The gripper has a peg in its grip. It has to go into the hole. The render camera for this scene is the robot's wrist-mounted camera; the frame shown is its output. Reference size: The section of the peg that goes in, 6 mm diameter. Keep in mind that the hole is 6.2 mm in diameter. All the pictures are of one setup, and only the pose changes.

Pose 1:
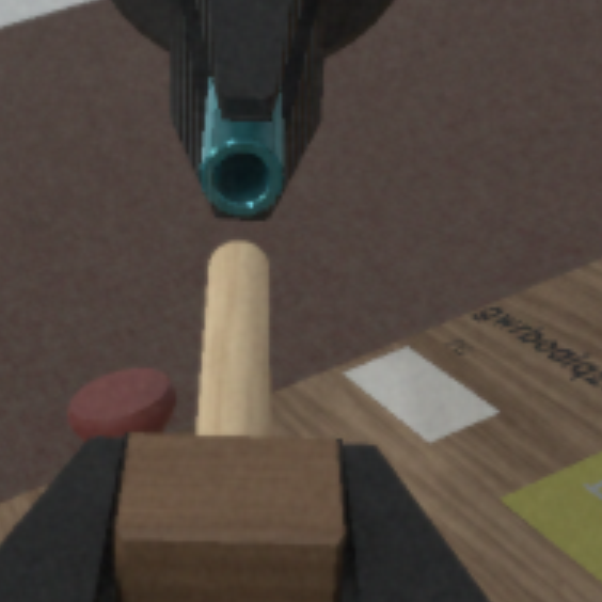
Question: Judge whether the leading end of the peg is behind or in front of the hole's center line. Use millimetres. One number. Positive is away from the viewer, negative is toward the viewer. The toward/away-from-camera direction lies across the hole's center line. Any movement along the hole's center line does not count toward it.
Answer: 0.0
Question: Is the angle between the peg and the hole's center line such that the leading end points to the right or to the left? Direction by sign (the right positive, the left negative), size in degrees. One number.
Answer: 0
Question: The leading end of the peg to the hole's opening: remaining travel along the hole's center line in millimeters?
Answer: 20.4 mm

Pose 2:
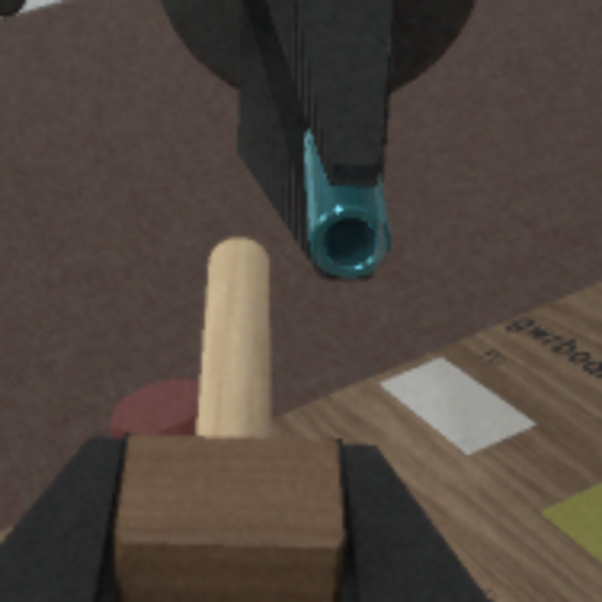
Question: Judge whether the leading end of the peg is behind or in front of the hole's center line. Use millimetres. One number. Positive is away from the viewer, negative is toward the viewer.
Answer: -10.9
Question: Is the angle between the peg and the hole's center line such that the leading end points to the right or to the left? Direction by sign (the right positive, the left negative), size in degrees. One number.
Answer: 0
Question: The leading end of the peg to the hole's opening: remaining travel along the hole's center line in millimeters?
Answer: 23.8 mm

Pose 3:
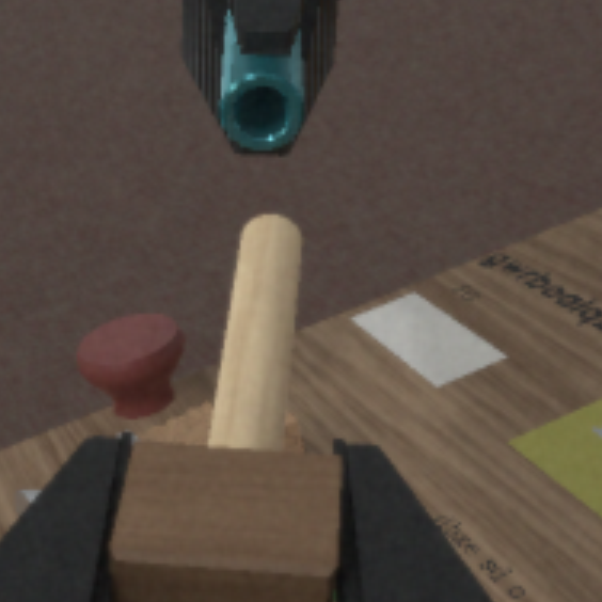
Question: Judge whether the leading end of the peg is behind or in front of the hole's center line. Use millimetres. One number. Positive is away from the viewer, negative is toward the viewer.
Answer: +3.8
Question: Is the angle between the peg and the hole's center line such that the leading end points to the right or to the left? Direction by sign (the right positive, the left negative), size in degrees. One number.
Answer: +4
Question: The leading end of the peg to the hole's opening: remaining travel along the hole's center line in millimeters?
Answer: 21.4 mm

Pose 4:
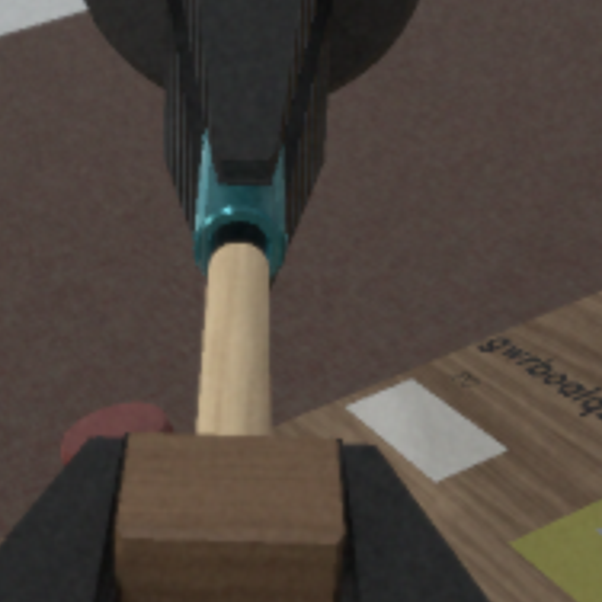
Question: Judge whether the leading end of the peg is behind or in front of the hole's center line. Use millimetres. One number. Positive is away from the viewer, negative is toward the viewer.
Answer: 0.0
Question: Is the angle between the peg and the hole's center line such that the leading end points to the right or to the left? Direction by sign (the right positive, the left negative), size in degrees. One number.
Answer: 0
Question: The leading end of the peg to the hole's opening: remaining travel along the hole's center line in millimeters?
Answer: 3.3 mm

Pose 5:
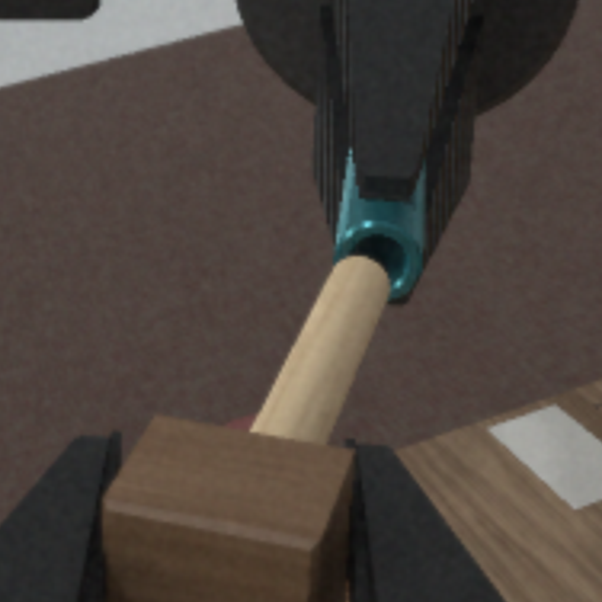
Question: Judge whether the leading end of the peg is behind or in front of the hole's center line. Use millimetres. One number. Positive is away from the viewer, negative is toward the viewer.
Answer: -3.2
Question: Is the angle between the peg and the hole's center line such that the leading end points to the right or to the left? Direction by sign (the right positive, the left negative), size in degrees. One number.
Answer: +9
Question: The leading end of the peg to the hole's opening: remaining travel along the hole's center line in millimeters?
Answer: 10.4 mm

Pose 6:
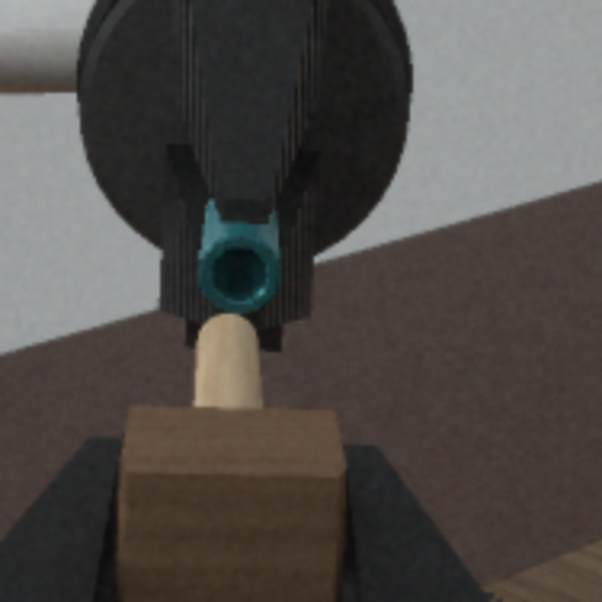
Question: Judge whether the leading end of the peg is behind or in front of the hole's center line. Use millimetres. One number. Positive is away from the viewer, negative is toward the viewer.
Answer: +1.0
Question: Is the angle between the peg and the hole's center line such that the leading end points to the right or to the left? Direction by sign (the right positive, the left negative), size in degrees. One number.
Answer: -1
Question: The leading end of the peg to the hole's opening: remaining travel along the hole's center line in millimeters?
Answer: 21.0 mm

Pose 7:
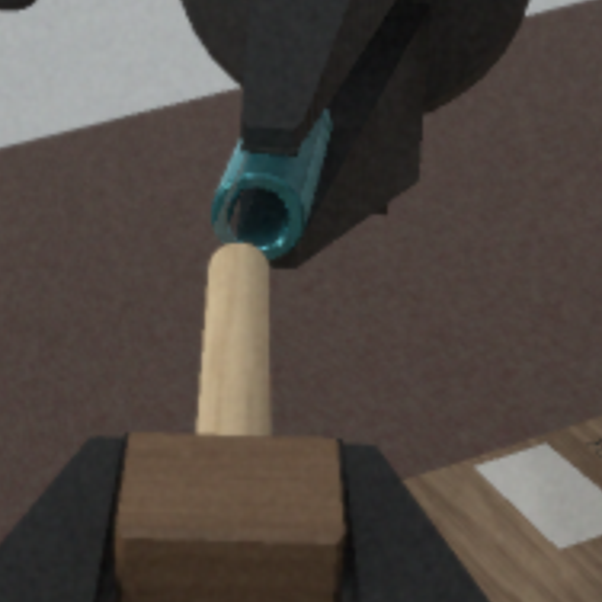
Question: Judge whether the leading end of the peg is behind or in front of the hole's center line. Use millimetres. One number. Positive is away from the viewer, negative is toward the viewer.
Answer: +5.3
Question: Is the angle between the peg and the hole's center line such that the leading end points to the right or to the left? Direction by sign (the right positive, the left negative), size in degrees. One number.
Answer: -8
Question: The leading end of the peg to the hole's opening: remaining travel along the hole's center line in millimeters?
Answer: 0.5 mm

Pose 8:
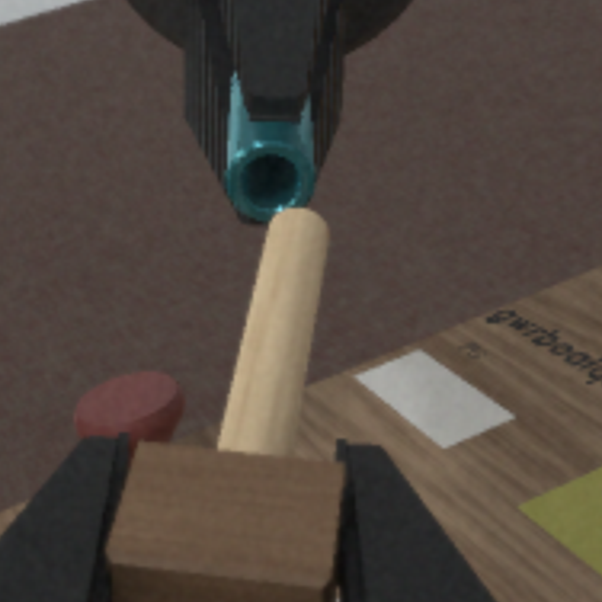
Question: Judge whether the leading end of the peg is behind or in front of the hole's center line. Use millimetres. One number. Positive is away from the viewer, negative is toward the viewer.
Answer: -0.3
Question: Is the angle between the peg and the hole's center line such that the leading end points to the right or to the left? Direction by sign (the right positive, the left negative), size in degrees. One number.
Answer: +8
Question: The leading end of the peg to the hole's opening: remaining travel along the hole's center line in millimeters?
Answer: 11.4 mm
